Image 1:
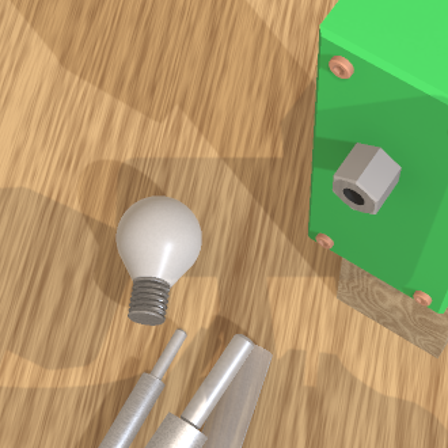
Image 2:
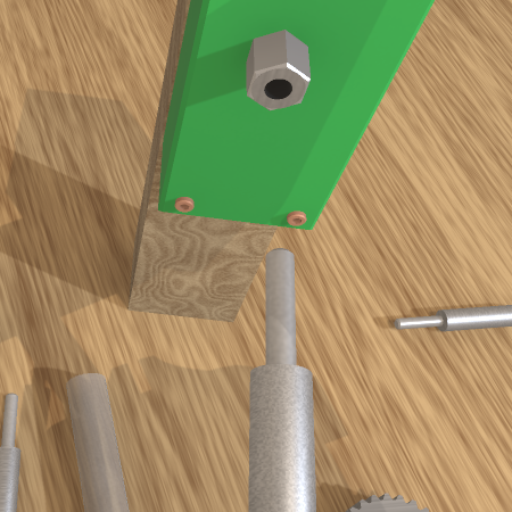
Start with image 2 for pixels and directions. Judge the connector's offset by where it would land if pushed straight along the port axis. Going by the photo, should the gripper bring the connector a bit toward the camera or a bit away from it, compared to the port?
A bit away from the camera, 0.9 mm.
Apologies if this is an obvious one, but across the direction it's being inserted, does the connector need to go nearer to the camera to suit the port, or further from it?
further
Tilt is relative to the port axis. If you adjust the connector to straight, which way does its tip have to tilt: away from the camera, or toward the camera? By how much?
Away from the camera, 5.7 degrees
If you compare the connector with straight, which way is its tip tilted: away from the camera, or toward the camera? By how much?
Toward the camera, 5.7 degrees
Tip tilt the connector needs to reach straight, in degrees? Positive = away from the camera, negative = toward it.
+5.7°
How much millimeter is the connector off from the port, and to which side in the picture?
0.9 mm to the left
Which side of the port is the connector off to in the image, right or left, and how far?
Left, 0.9 mm
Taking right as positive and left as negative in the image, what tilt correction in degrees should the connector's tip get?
-1.7°
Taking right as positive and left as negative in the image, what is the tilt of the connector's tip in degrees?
1.7°
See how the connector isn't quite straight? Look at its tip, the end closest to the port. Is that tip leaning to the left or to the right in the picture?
Right
